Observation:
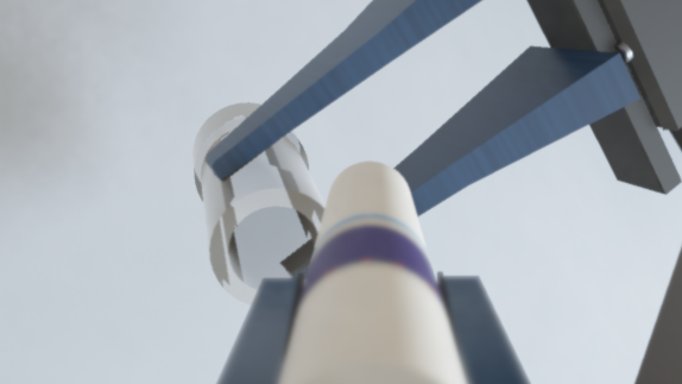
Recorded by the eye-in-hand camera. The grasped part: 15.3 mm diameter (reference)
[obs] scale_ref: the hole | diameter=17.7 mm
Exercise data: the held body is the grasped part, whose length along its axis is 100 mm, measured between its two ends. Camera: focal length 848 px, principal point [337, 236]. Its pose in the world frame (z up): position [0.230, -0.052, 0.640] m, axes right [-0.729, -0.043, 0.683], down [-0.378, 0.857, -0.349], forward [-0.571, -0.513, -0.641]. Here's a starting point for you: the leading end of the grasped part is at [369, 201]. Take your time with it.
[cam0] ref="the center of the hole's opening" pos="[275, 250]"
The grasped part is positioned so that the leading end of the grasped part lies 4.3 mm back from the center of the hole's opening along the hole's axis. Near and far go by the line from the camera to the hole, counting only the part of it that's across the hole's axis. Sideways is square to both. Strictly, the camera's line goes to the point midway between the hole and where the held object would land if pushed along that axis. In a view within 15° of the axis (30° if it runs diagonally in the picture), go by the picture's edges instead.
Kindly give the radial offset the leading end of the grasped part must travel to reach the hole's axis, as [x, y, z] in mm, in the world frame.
[7.8, 9.4, -15.9]
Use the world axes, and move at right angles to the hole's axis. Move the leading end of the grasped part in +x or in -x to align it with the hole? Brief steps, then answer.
Move right ≈ -19.9 mm, along [-0.51, -0.40, 0.76]
Move away from the camera ≈ 2.9 mm, along [-0.82, 0.48, -0.30]
x: -19.9 × -0.51 + 2.9 × -0.82 = 7.8 mm
So: +x
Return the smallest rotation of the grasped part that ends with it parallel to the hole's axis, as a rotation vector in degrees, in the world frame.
[0, -9, 13]
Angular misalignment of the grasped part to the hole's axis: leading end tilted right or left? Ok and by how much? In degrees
right, 8 degrees
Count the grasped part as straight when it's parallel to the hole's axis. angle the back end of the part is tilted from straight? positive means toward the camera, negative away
+13°
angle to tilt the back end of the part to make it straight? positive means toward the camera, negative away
-13°
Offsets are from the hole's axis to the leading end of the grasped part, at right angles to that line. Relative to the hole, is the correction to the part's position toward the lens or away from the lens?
Away from the lens
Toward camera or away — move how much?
2.9 mm away from the camera.
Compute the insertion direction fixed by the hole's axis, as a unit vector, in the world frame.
[-0.25, -0.78, -0.58]
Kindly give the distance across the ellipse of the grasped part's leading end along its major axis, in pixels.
74 px
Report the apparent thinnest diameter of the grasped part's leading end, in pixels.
73 px
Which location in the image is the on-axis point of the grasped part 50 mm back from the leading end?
[370, 273]
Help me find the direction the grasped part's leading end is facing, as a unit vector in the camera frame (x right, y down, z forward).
[0.03, -0.22, 0.97]
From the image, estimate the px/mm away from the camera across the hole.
4.8
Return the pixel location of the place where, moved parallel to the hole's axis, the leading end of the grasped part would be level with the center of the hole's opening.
[364, 193]
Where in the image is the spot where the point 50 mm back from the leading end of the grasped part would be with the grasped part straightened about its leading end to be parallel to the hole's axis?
[451, 329]
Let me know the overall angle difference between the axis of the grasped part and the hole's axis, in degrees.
16 degrees
